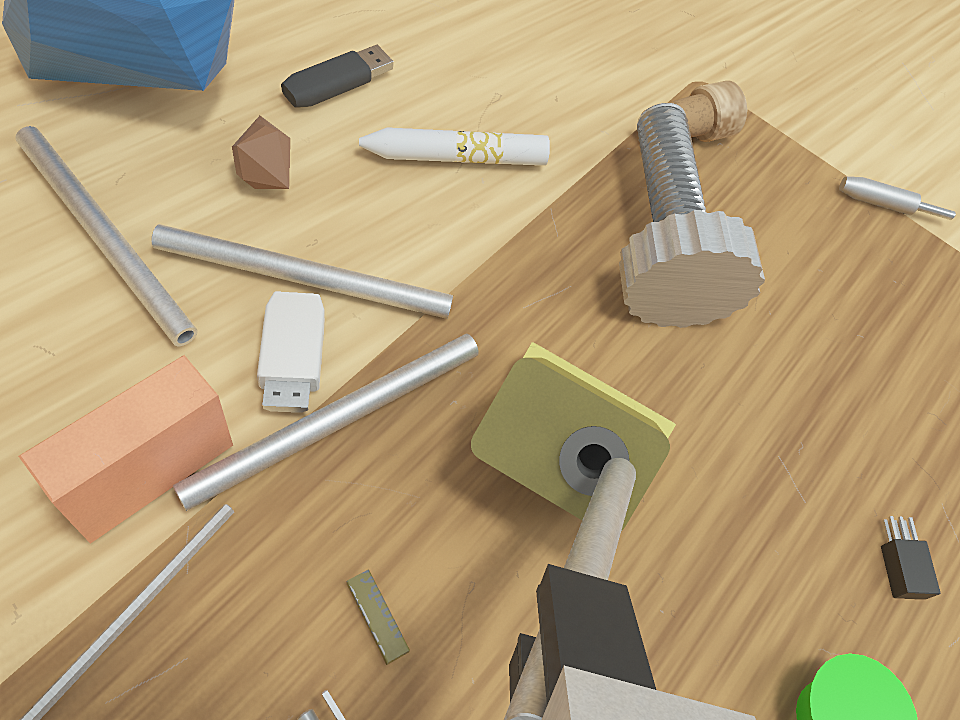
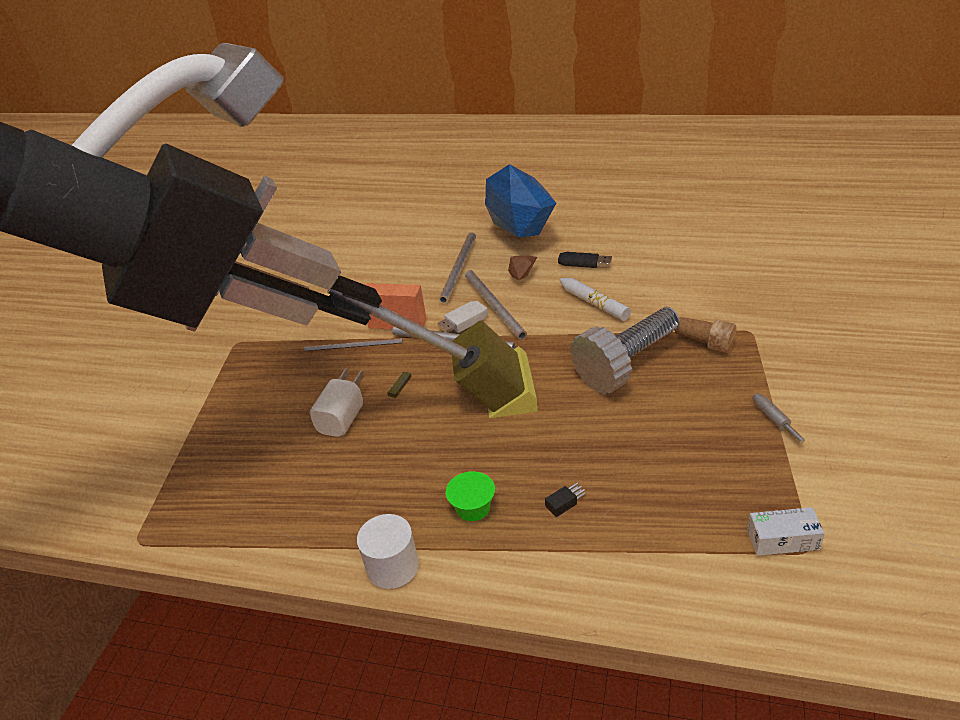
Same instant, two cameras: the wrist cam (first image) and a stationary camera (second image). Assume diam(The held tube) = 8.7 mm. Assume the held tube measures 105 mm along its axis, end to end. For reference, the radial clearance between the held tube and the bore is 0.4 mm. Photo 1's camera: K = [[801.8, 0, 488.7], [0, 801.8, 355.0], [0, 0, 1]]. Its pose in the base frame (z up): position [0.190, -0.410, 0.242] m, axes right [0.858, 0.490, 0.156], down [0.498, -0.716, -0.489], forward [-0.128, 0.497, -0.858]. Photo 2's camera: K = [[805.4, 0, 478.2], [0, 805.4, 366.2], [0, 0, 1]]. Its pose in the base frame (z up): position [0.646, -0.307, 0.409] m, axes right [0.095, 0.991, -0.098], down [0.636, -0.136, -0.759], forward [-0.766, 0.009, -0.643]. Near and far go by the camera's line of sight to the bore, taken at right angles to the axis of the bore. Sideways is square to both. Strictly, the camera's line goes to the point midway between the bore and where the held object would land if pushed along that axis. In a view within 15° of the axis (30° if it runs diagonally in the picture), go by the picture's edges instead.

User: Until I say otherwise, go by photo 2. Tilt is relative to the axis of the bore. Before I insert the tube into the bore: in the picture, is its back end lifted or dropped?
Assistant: Dropped
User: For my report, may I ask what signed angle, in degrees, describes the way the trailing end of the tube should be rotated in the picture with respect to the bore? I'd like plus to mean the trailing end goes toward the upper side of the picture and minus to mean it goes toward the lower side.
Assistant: +12.9°
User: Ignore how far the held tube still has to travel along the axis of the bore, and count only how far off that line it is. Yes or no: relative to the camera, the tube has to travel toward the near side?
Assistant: No
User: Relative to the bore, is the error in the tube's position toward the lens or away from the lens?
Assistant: Toward the lens
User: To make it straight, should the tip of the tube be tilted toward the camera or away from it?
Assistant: The tip should be tilted 6.4° away from the camera.
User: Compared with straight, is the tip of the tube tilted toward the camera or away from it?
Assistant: The tip is tilted 6.4° toward the camera.
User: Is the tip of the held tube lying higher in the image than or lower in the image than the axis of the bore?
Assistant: Lower
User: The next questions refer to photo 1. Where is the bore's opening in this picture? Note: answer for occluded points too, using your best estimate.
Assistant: (594, 461)
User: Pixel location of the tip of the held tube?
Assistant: (619, 473)
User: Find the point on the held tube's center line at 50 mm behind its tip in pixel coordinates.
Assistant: (590, 560)
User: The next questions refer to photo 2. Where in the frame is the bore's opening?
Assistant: (468, 356)
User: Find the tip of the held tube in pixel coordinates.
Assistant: (463, 354)
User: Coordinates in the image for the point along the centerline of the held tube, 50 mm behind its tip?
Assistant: (402, 323)
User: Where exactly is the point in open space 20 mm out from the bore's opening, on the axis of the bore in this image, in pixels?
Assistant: (450, 340)
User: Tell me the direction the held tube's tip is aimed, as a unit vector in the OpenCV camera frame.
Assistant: [0.81, 0.41, 0.43]
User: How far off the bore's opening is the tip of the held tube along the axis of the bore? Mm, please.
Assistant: 8.7 mm
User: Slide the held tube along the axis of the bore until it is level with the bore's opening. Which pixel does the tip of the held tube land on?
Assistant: (471, 360)
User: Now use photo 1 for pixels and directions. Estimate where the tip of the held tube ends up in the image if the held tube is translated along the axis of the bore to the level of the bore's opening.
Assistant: (618, 469)
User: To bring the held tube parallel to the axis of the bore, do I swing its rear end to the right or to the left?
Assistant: Right
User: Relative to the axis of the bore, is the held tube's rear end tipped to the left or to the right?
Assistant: Left
